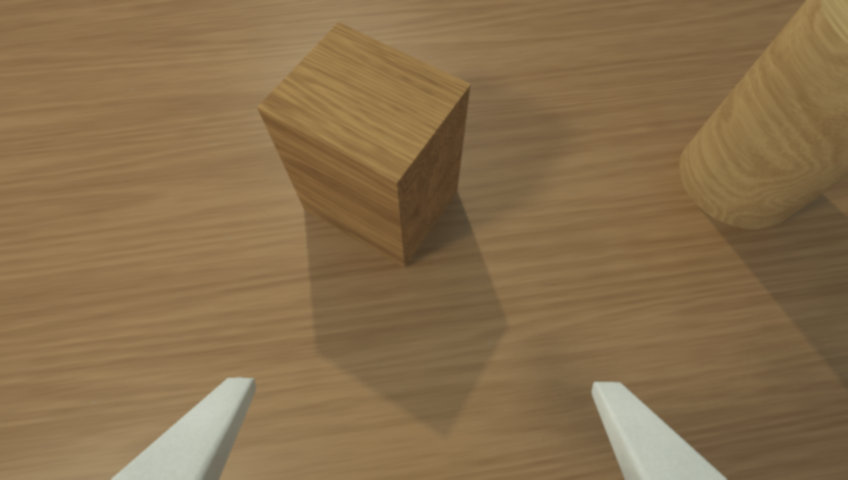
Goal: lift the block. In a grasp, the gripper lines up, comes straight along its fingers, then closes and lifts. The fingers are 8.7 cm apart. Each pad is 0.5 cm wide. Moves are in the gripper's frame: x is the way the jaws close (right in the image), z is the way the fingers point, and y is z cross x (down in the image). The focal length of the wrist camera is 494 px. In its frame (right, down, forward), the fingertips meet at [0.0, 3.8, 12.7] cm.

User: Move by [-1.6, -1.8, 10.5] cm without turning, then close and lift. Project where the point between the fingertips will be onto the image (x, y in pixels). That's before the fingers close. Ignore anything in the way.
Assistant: [388, 185]

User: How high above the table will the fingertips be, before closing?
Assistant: 7.1 cm

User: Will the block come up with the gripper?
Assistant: No

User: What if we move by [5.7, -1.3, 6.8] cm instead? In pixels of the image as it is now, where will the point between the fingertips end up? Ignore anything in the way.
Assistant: [580, 232]

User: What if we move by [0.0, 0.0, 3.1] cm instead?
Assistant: [424, 317]
